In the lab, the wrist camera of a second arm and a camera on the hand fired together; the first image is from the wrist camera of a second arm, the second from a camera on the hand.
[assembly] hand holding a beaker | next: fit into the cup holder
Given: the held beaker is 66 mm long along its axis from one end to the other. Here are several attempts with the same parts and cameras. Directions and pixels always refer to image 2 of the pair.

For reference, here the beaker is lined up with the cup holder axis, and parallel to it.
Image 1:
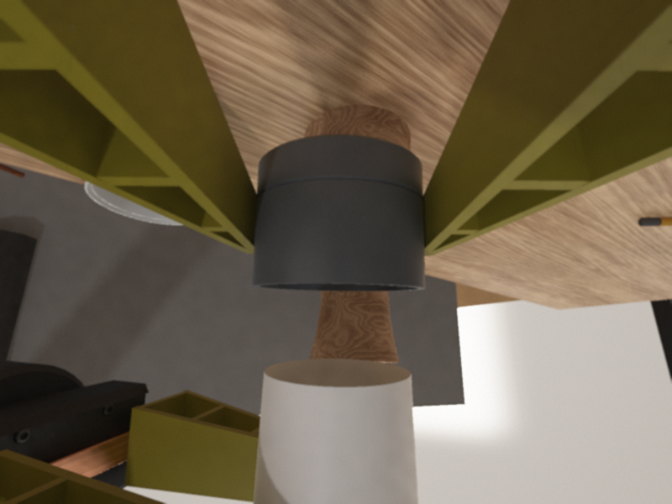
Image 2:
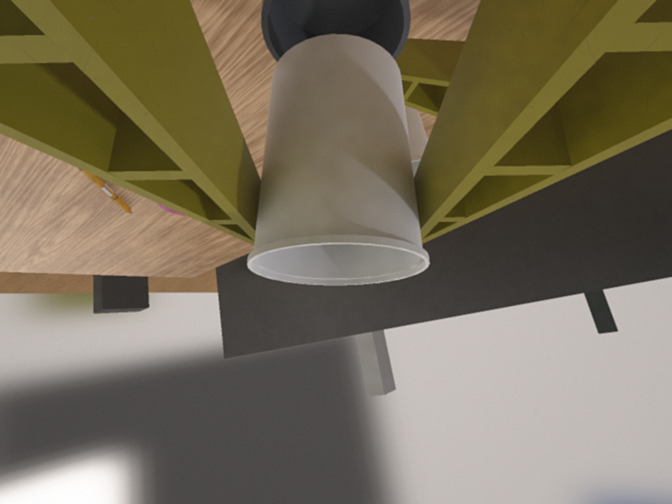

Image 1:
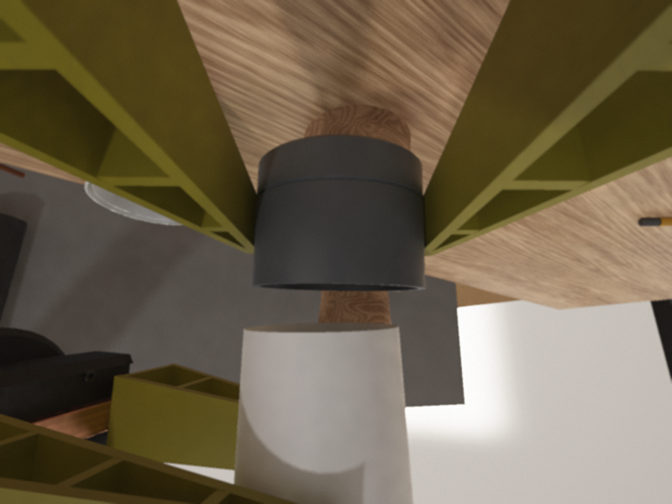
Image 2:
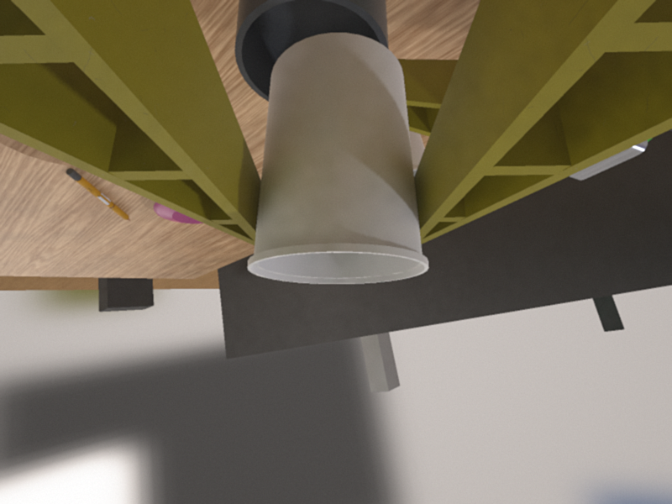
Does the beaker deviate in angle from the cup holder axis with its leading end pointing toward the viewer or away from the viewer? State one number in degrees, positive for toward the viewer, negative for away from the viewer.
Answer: 2

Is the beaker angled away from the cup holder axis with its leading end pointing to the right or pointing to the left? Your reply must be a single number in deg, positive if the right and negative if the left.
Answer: 0
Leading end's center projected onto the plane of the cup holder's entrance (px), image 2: [336, 59]

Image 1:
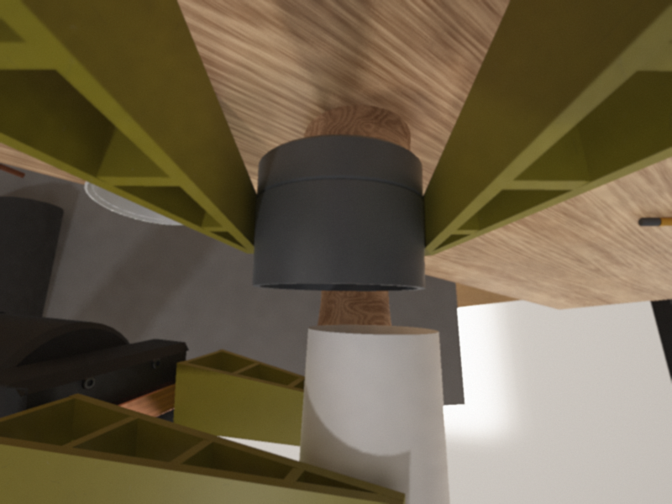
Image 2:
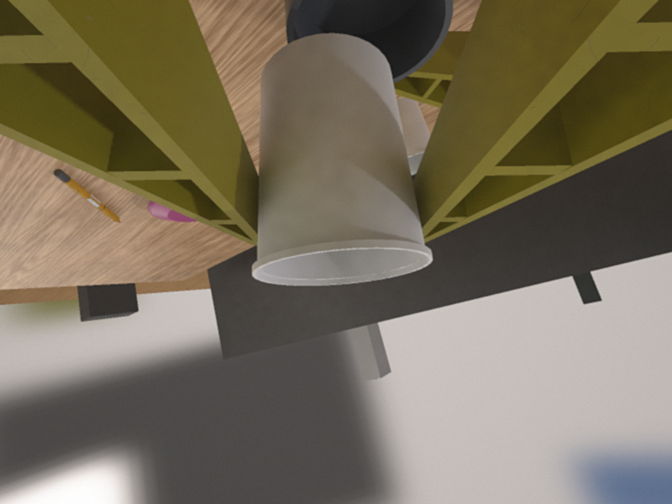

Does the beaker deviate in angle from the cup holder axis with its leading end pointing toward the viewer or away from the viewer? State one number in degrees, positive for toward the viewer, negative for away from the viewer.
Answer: 0

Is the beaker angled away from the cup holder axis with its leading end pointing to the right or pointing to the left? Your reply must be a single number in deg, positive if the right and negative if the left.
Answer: 0
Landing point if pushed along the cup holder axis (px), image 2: [323, 56]
